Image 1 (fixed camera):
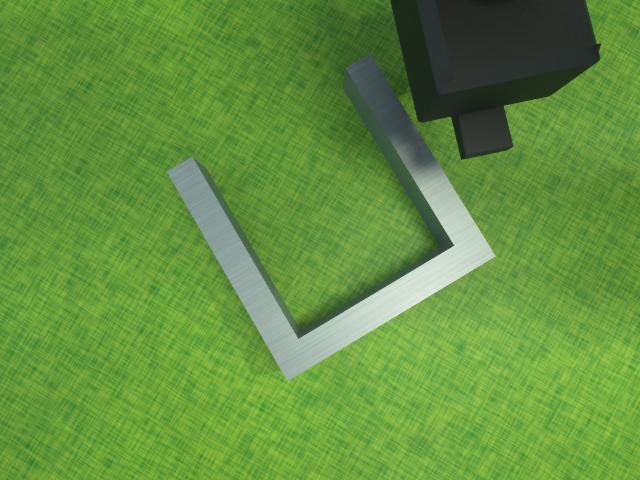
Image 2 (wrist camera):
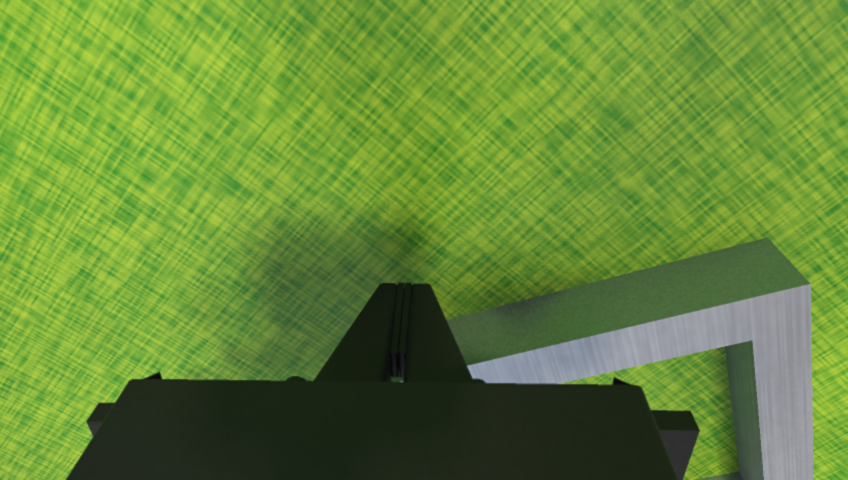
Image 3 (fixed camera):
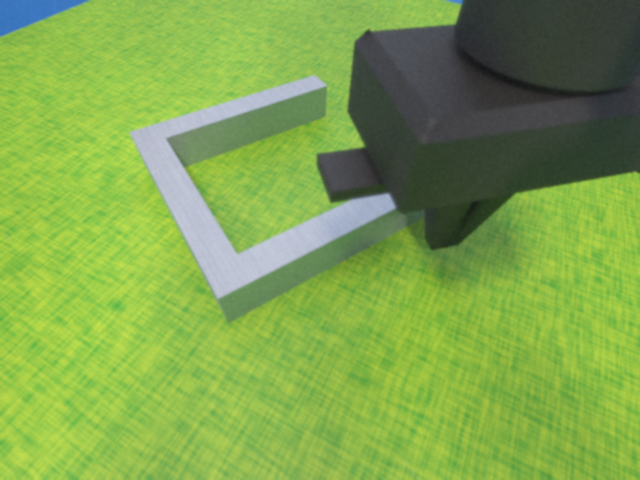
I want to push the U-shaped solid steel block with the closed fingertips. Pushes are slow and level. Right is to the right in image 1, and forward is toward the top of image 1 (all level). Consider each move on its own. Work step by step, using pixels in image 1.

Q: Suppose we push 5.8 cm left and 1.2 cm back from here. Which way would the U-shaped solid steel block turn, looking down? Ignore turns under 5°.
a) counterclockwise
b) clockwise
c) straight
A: Center of mass: (343, 239)
Path: (417, 73) to (310, 95)
Looking along the push, its line passes 8.0 cm right of the center of mass.
Pushing on the right turns it counterclockwise.
Answer: a

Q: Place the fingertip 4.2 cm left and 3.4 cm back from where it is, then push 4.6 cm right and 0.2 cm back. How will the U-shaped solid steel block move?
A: Center of mass: (343, 239)
Path: (340, 134) to (426, 138)
Looking along the push, its line passes 5.7 cm left of the center of mass.
Pushing on the left turns it clockwise.
Answer: It slides, and turns clockwise by about 20° (seen from above).

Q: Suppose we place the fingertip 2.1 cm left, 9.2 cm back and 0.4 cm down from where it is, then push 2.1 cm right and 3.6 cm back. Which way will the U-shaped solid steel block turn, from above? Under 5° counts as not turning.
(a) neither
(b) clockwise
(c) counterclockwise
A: Center of mass: (343, 239)
Path: (378, 241) to (419, 308)
Looking along the push, its line passes 1.6 cm left of the center of mass.
Pushing on the left turns it clockwise.
Answer: b
